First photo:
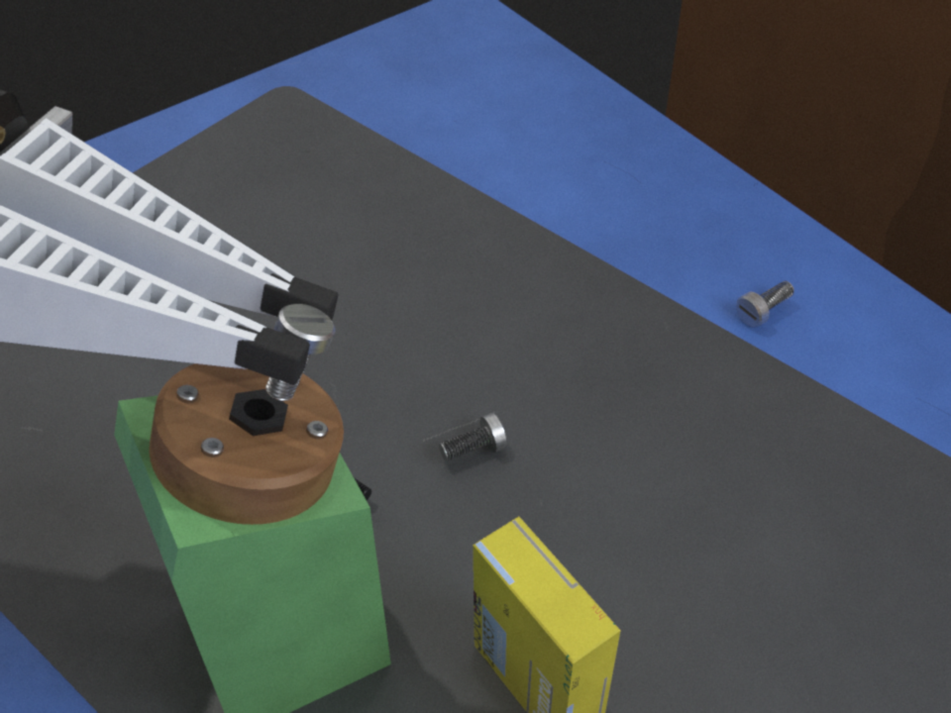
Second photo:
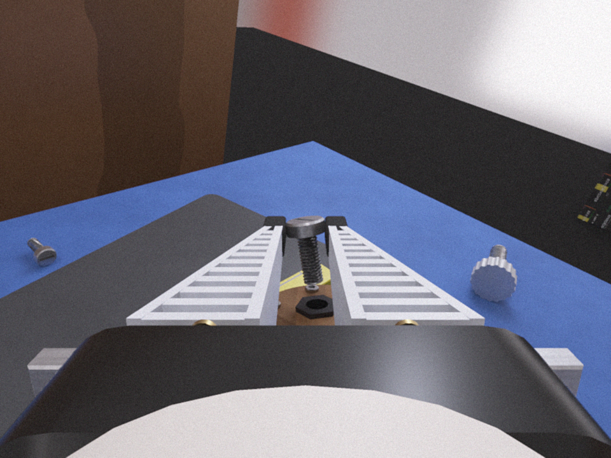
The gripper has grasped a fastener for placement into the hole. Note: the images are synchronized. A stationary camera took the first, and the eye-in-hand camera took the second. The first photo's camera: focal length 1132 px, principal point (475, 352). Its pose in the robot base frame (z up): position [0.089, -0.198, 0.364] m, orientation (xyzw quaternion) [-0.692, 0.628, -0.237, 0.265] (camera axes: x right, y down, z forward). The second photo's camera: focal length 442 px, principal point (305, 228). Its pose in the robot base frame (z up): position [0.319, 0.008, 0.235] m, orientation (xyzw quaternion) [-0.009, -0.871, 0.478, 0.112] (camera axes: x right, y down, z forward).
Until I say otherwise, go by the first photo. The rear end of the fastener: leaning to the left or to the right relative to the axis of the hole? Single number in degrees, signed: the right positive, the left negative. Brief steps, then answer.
Tip at (279, 392)
20 mm back along its center line: (302, 334)
If it were straight, that would be at (292, 336)
The difference has a component of 9.1 px to the right
At about 3.87 px/mm, that's 9.1 / 3.87 = 2.4 mm
Its rear end leans asin(2.4 / 20) = 7° that way, so its tip points to the left
=> 7

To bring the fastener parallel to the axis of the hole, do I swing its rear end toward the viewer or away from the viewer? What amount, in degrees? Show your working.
If it were straight, the fastener would be seen about 48° from end-on
It's seen about 54° from end-on
Its rear end leans 54 - 48 = 6° away from the viewer, so its tip points toward the viewer
=> Toward, 6°
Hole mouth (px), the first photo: (259, 409)
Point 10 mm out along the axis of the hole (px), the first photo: (265, 382)
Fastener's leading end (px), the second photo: (313, 281)
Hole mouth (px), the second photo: (317, 304)
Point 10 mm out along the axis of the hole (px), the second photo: (316, 280)
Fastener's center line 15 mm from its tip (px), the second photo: (308, 244)
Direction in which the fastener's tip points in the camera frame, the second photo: [0.15, 0.97, 0.21]
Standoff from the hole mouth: 7.7 mm
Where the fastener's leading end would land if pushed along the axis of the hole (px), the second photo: (314, 299)
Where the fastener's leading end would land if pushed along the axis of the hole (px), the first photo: (274, 412)

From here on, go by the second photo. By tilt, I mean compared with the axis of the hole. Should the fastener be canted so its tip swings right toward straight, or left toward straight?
Left

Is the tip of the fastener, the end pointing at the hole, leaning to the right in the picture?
Yes
